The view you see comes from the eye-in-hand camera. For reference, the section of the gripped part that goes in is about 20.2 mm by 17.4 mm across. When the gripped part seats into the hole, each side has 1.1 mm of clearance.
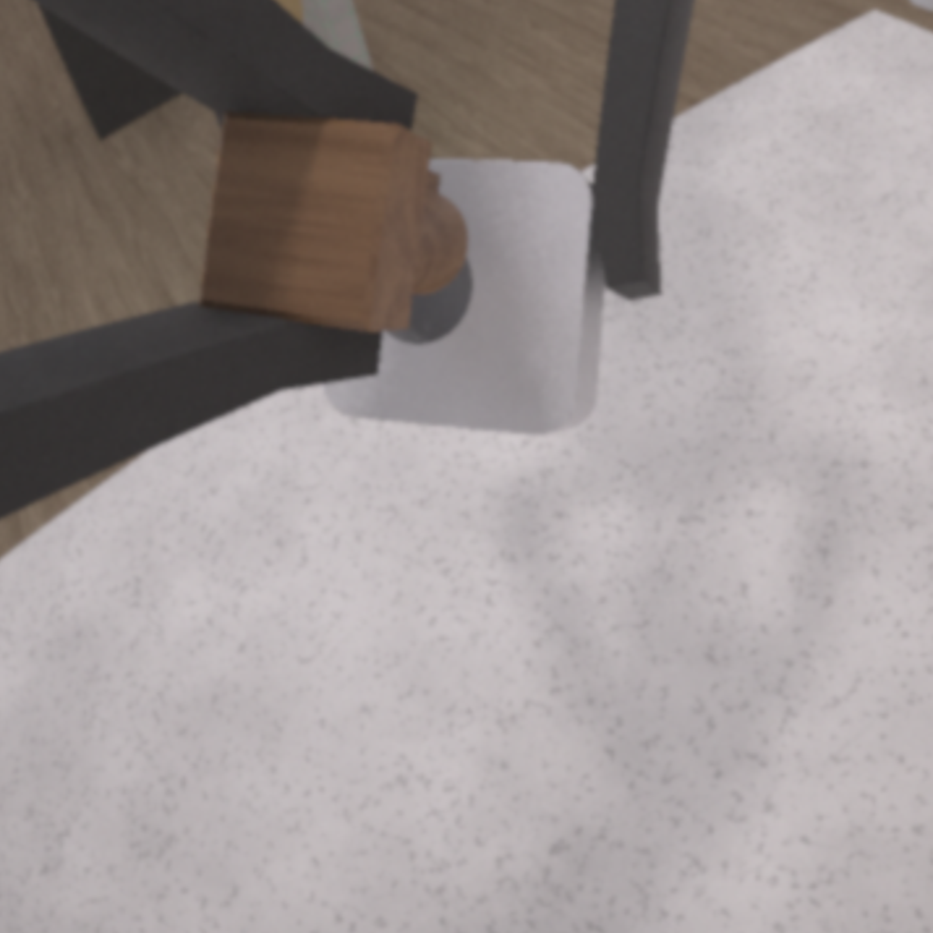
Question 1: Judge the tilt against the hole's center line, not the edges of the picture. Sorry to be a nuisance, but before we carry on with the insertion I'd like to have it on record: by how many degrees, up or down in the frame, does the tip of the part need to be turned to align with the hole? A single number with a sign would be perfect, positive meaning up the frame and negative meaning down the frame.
-3°
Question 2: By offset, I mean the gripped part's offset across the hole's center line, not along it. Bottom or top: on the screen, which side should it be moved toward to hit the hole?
bottom
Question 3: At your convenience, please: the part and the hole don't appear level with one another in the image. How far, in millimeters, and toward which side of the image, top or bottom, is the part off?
Toward the top, 7.1 mm
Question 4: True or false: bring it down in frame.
True
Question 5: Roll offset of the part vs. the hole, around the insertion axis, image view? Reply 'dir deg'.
cw 3
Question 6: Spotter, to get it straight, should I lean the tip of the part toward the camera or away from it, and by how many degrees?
Toward the camera, 4°
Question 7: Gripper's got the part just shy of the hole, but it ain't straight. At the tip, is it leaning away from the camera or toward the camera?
Away
